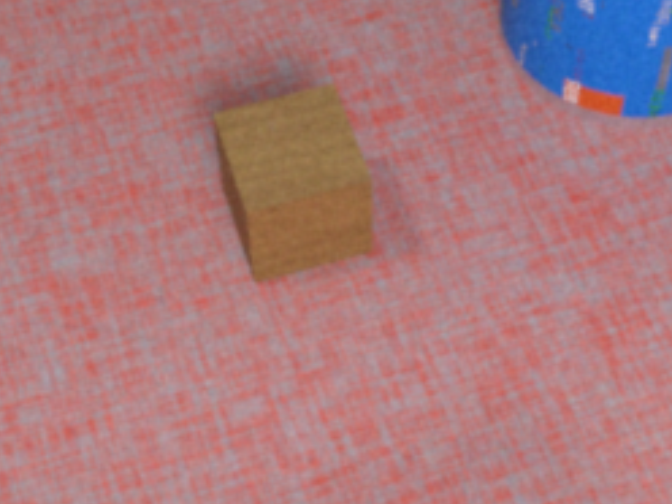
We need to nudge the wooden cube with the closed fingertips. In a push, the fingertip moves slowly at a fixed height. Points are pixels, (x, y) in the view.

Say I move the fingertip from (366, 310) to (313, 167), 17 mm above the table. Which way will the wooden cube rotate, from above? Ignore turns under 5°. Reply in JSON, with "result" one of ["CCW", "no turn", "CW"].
{"result": "CCW"}
